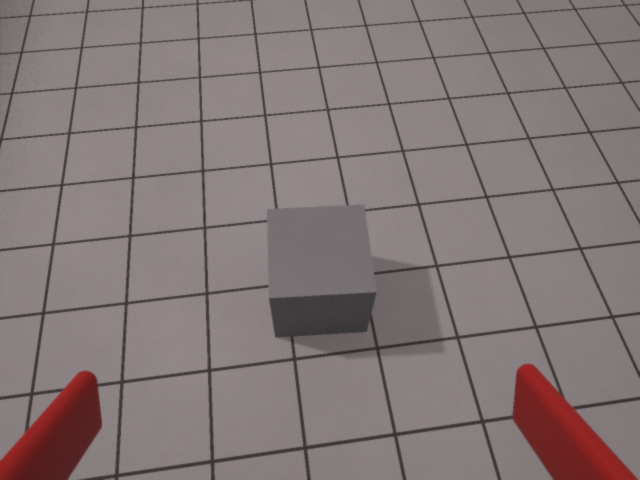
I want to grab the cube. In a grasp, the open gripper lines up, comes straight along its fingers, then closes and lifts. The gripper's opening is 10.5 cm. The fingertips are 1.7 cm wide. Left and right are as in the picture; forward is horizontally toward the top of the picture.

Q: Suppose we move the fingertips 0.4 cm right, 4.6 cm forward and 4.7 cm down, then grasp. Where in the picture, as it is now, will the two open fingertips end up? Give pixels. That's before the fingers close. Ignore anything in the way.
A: [182, 308] and [459, 304]

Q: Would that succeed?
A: No.

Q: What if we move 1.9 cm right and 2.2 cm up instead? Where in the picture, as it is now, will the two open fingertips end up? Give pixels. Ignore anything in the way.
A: [155, 372] and [630, 365]

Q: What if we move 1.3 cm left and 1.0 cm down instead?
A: [66, 408] and [453, 402]

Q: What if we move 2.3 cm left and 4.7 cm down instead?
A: [80, 436] and [397, 430]

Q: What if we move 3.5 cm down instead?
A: [140, 428] and [475, 422]

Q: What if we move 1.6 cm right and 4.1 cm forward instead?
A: [187, 258] and [539, 254]

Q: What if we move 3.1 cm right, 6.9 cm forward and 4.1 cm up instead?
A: [228, 86] and [631, 84]

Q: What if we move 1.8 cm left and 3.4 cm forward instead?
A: [65, 280] and [429, 276]
